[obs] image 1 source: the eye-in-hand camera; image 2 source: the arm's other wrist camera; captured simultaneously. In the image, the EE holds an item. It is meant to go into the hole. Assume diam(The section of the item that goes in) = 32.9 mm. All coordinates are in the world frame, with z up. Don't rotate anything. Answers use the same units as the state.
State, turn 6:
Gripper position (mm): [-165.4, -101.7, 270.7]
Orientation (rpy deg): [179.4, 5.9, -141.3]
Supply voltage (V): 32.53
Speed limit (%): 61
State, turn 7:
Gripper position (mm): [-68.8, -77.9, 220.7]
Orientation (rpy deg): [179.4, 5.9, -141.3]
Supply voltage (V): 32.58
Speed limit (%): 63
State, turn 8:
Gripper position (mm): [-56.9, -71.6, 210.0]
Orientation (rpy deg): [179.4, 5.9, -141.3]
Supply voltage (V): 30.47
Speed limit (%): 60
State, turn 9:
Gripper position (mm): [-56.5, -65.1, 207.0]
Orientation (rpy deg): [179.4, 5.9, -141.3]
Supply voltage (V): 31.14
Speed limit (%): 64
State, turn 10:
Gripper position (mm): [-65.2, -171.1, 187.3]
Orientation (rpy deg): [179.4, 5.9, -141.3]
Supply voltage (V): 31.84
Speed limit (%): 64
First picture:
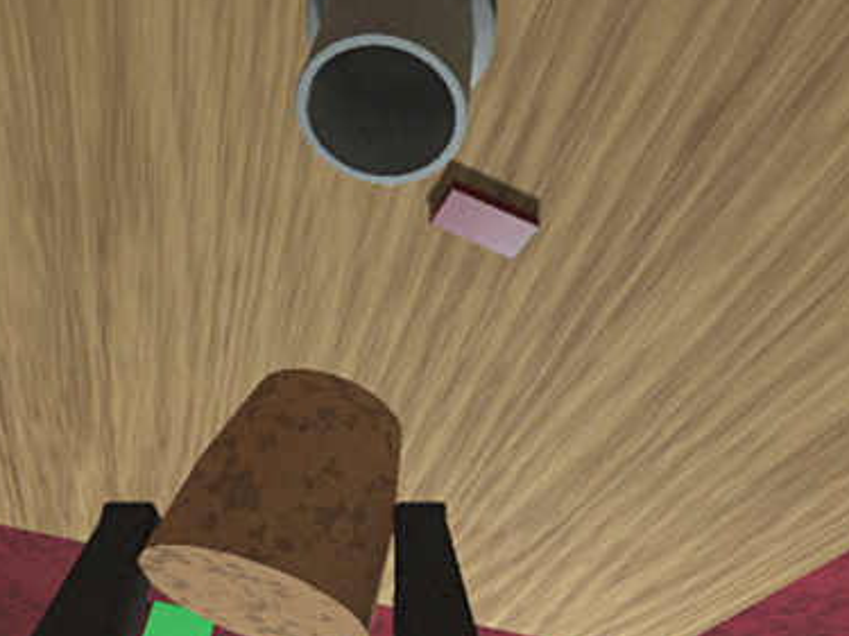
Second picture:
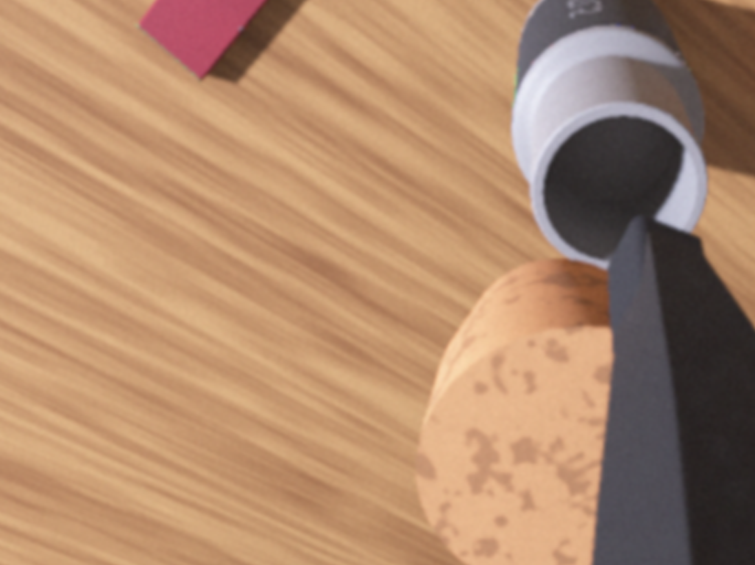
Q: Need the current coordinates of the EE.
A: [-65.2, -171.1, 187.3]

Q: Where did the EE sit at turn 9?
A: [-56.5, -65.1, 207.0]

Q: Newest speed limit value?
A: 64%

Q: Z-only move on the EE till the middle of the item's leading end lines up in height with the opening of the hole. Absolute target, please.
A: [-65.2, -171.1, 118.6]
